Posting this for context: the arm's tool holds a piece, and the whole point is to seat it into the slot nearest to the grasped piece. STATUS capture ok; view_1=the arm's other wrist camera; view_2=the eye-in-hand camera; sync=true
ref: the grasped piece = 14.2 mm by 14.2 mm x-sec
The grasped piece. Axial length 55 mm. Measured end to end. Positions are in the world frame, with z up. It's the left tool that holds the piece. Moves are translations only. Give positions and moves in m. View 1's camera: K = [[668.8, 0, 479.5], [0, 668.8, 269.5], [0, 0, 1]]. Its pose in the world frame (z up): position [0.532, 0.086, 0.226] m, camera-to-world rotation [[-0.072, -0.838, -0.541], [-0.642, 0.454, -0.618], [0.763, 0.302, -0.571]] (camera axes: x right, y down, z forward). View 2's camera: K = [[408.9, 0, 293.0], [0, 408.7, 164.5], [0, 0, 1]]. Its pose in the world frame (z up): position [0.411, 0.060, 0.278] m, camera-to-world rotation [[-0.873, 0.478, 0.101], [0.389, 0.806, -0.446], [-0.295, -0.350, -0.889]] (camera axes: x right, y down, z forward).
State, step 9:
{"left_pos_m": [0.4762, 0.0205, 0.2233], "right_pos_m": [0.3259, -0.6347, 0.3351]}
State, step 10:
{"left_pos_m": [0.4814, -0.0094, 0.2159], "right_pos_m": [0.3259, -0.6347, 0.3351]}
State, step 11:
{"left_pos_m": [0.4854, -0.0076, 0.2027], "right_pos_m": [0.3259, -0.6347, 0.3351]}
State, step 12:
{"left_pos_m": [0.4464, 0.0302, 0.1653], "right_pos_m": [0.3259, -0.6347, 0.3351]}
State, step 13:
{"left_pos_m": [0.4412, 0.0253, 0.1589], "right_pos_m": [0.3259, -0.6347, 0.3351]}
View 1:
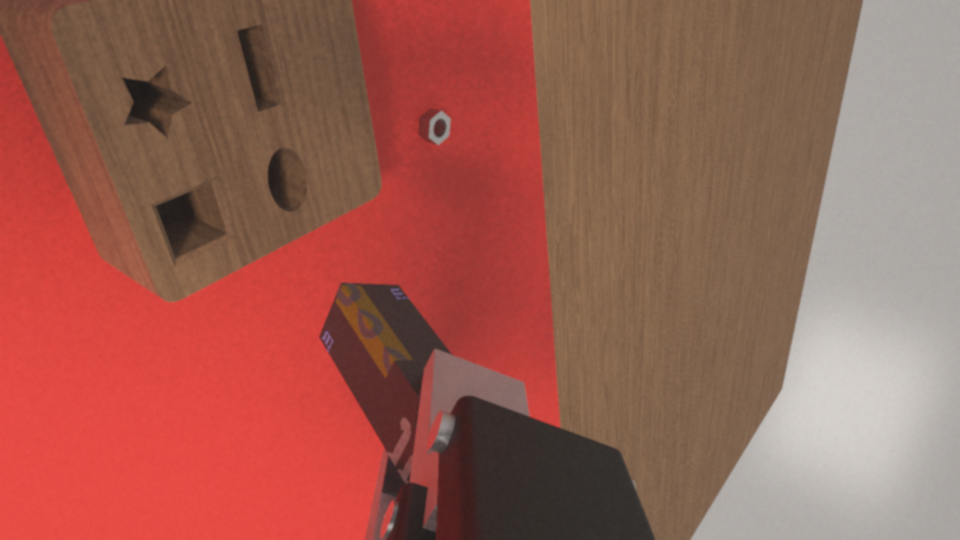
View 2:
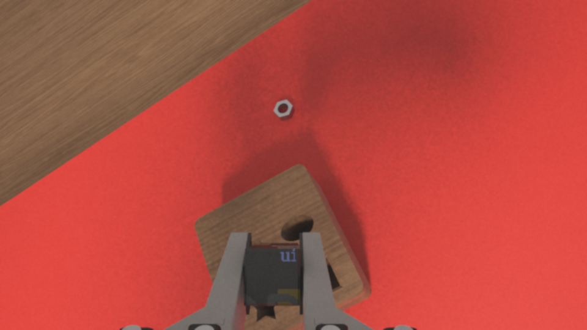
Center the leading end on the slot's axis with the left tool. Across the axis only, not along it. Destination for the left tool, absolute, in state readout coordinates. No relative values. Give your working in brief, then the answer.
Now at [0.4412, 0.0253, 0.1589]
Move by [0.0004, -0.0011, 0.0000]
x: 0.4412 + 0.0004 = 0.4416
y: 0.0253 - 0.0011 = 0.0242
z: 0.1589 + 0.0000 = 0.1589
Final answer: [0.4416, 0.0242, 0.1589]
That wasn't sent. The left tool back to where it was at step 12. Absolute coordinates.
[0.4464, 0.0302, 0.1653]
